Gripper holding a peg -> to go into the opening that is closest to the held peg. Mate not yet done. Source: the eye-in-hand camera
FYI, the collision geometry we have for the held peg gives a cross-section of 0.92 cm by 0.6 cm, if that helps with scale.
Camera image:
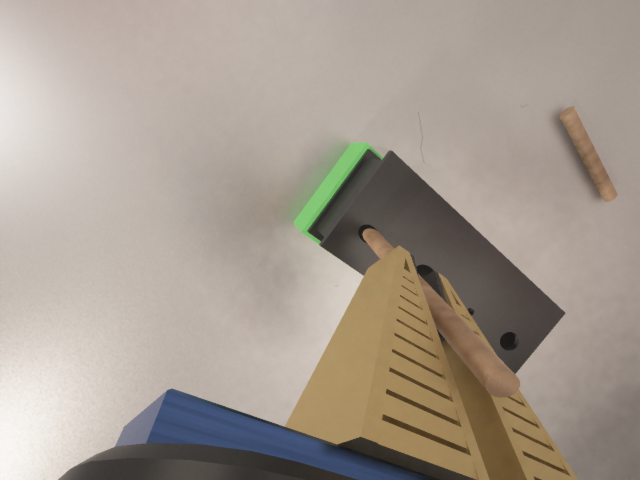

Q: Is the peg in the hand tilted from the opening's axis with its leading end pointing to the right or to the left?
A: right

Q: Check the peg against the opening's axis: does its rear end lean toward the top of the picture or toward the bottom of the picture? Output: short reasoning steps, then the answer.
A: Leading end at (372, 236)
50 mm back along its center line: (436, 309)
If it were straight, that would be at (453, 290)
The difference has a component of 18.4 px toward the bottom of the picture
At about 3.46 px/mm, that's 18.4 / 3.46 = 5.3 mm
Its rear end leans asin(5.3 / 50) = 6° that way, so its leading end points toward the top of the picture
Answer: down

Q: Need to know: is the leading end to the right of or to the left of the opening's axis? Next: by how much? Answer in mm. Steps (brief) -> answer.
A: Leading end at (372, 236), opening at (368, 234)
Gap along the axis ≈ 2.4 mm
Pushed straight in, it lands at (369, 235)
Its miss has a component of 0.9 px to the right
Scale that way ≈ 2.26 px/mm
Offset = 0.9 / 2.26 = 0.4 mm
Answer: right, 0.4 mm

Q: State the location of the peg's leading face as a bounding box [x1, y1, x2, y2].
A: [362, 228, 381, 244]

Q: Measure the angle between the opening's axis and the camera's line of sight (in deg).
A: 29°
